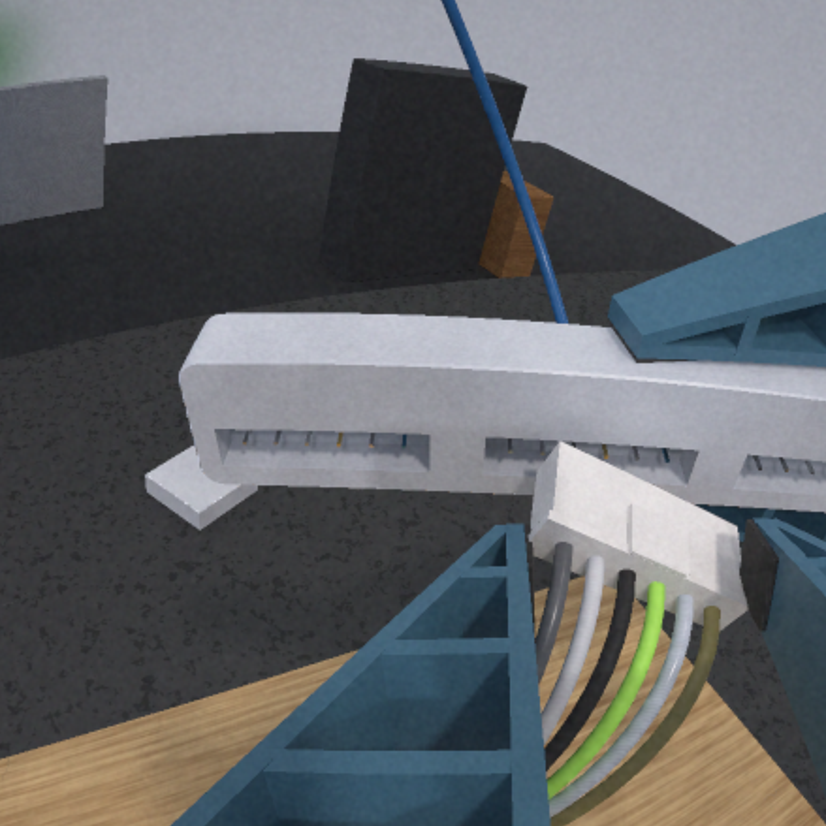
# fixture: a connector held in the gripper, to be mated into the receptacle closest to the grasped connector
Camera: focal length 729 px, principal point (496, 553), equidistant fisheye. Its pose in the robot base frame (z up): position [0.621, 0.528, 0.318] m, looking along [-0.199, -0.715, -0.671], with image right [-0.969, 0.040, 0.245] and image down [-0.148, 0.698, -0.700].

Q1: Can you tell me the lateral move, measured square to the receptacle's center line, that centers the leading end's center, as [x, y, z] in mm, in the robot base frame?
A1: [9.5, 0.1, 1.2]
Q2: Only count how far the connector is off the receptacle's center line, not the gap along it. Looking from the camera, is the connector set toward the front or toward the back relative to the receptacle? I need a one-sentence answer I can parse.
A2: It is set toward the back.
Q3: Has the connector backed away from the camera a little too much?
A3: Yes
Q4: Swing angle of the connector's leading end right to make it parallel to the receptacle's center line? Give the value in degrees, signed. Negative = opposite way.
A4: -8
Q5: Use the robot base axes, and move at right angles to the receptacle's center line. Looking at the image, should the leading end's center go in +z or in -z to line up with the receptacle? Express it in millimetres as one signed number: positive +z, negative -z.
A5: 1.2
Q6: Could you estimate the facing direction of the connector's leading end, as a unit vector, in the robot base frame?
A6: [-0.14, -0.98, 0.13]
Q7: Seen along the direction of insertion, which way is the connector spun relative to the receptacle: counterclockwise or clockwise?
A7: It's spun clockwise.
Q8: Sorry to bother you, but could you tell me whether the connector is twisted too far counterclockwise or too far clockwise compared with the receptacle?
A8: Clockwise
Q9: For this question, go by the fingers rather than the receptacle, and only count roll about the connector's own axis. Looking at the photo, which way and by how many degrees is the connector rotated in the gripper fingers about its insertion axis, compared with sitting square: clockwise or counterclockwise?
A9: clockwise, 27°
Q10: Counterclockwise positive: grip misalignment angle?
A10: -27°
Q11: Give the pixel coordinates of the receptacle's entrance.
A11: (591, 462)
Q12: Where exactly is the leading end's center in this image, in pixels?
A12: (641, 498)
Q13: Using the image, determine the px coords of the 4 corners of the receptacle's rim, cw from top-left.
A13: (485, 436), (699, 450), (686, 486), (482, 474)
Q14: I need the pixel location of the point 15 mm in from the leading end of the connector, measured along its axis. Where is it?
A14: (641, 561)
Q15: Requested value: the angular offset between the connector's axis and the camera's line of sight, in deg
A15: 45°
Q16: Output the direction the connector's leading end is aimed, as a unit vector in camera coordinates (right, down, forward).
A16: [0.12, -0.76, 0.64]
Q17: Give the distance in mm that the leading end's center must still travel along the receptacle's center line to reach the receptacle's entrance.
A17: 6.1 mm
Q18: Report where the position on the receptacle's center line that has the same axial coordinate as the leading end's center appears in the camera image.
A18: (595, 484)
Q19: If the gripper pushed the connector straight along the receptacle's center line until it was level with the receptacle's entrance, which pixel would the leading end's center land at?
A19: (636, 475)
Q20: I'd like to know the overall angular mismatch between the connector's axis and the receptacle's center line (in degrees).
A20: 8°
